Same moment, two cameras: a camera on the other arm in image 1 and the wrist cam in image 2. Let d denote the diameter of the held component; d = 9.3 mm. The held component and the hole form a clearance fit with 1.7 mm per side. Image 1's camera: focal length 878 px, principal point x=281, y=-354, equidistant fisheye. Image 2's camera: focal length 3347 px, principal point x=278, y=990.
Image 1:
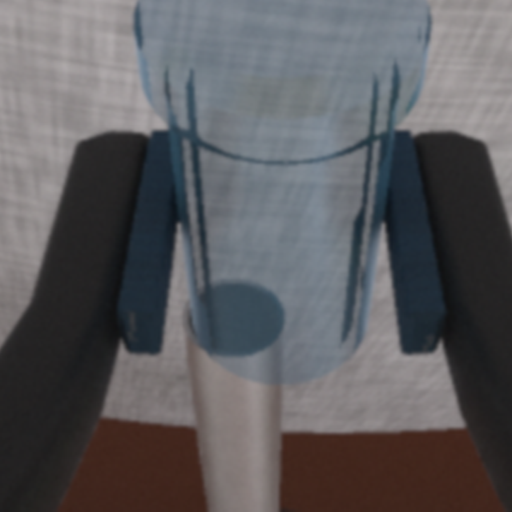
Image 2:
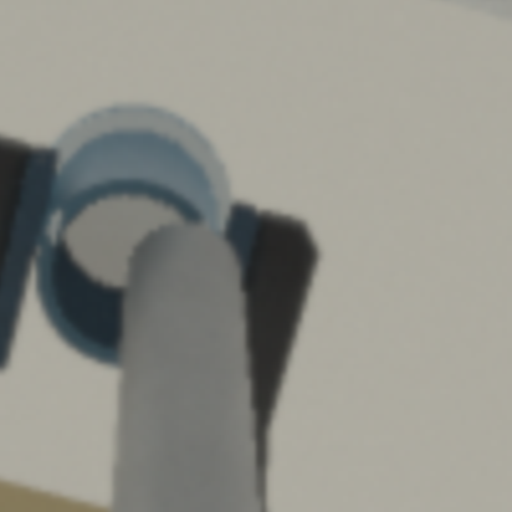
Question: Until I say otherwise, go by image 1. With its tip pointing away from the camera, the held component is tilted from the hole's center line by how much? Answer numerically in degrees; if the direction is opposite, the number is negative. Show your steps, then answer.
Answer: Tip at x=233, y=316
50 mm back along its center line: x=242, y=496
If it were straight, that would be at x=246, y=484
The difference has a component of 12.4 px towards the camera
At about 6.29 px/mm, that's 12.4 / 6.29 = 2.0 mm
Its rear end leans asin(2.0 / 50) = 2° that way, so its tip points away from the camera
=> 2
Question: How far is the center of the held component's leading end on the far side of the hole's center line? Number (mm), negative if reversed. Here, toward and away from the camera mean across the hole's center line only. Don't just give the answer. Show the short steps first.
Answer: Tip at x=233, y=316, hole at x=280, y=312
Gap along the axis ≈ 3.1 mm
Pushed straight in, it lands at x=232, y=300
Its miss has a component of 12.9 px away from the camera
Scale that way ≈ 8.98 px/mm
Offset = 12.9 / 8.98 = 1.4 mm
=> 1.4
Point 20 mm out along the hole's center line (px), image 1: x=279, y=400
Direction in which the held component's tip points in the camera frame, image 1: [0.01, -0.97, -0.24]
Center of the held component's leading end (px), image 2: x=183, y=279
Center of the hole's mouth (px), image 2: x=128, y=274
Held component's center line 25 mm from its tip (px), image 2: x=184, y=351
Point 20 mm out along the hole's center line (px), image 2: x=126, y=319
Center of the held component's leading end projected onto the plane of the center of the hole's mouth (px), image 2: x=183, y=273
